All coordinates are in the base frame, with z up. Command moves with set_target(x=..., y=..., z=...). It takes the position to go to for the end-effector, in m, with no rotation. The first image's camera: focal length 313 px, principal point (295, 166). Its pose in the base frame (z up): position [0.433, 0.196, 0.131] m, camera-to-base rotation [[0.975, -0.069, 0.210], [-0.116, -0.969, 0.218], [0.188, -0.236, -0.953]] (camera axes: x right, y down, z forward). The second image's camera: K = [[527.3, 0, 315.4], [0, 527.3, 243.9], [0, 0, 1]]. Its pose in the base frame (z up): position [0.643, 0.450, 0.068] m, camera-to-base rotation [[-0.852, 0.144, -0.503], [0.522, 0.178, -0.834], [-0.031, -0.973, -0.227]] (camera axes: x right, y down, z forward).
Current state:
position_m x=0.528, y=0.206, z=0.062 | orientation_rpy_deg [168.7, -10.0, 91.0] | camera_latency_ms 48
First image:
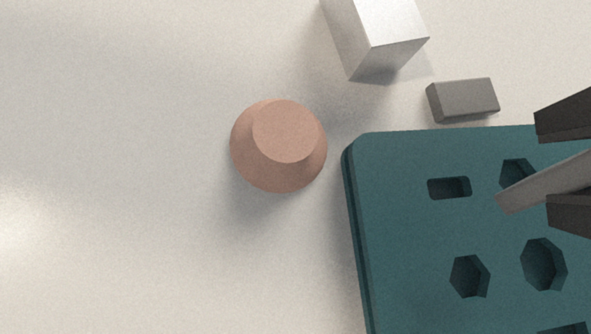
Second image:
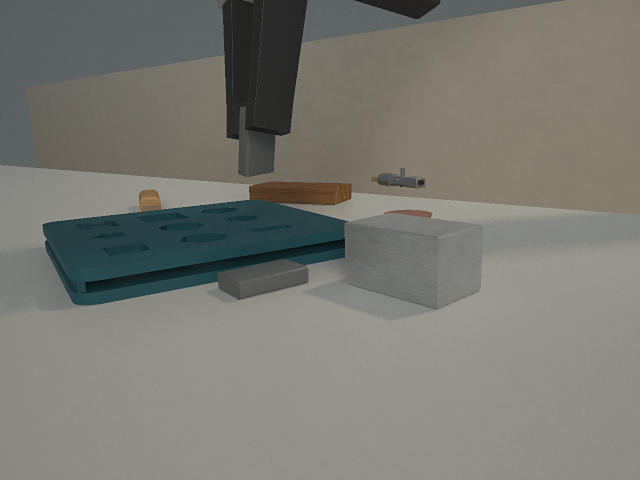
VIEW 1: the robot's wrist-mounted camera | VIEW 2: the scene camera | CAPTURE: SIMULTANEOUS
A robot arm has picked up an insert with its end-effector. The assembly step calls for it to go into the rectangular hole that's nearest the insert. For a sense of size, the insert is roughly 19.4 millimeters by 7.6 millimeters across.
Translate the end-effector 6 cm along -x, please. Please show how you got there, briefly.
Now at x=0.528, y=0.206, z=0.062
Move by x=-0.060, y=0.000, z=0.000
x: 0.528 - 0.060 = 0.468
y: 0.206 + 0.000 = 0.206
z: 0.062 + 0.000 = 0.062
Final answer: set_target(x=0.468, y=0.206, z=0.062)
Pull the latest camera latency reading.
48 ms
